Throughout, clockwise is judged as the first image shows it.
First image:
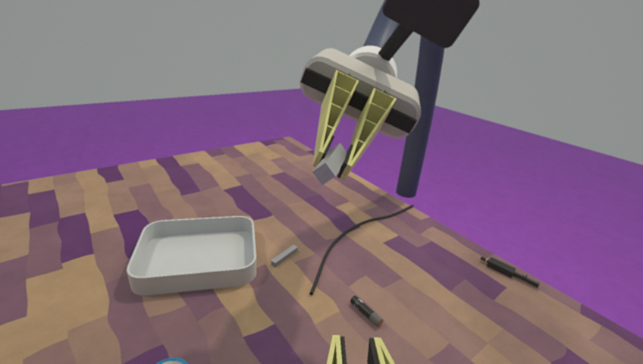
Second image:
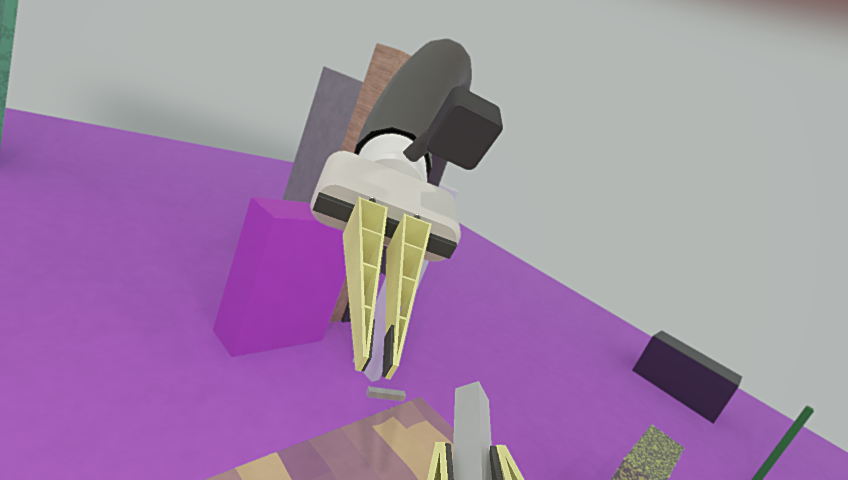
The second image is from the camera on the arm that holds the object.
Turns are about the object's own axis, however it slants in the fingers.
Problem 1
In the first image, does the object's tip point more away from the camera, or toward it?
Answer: Toward
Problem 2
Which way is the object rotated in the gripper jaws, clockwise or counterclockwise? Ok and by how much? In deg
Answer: Clockwise, 29 degrees
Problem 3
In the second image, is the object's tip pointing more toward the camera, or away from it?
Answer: Away
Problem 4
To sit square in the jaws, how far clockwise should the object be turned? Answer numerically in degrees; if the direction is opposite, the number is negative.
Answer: -29
